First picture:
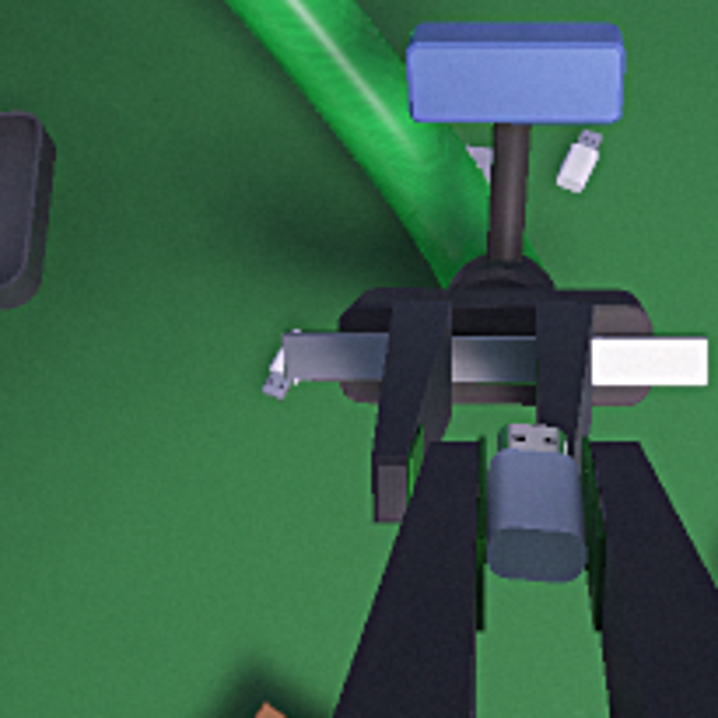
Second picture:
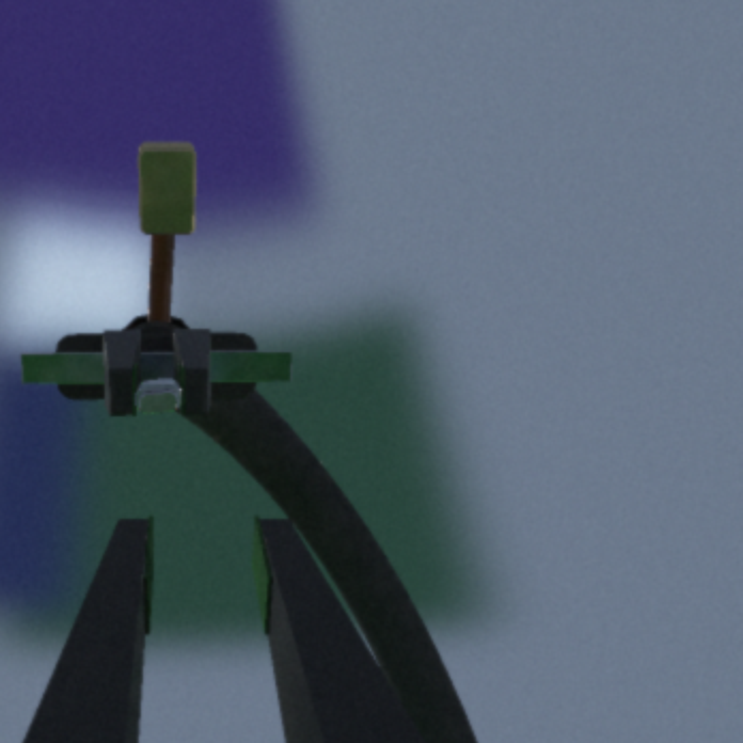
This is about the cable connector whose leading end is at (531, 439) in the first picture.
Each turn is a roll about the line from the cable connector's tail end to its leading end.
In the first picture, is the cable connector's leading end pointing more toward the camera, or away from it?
away
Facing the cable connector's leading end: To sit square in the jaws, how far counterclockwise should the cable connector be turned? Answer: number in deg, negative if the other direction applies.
-6
